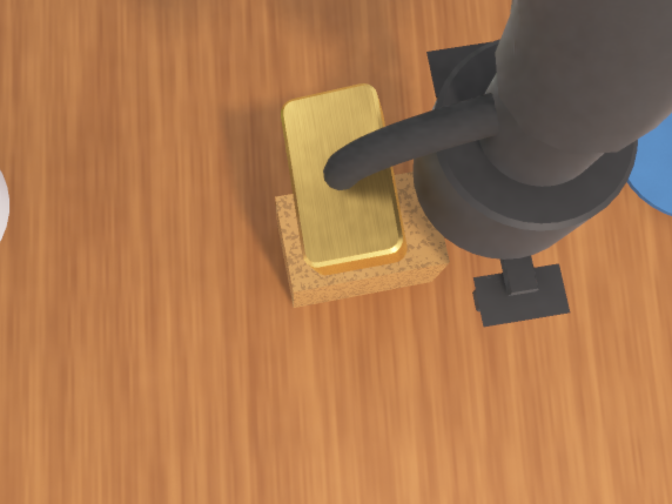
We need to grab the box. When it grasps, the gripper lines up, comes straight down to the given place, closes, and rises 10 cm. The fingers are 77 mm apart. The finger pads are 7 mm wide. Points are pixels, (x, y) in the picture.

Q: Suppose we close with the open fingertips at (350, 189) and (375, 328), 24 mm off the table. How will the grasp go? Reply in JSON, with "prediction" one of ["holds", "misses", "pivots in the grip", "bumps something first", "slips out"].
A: {"prediction": "holds"}
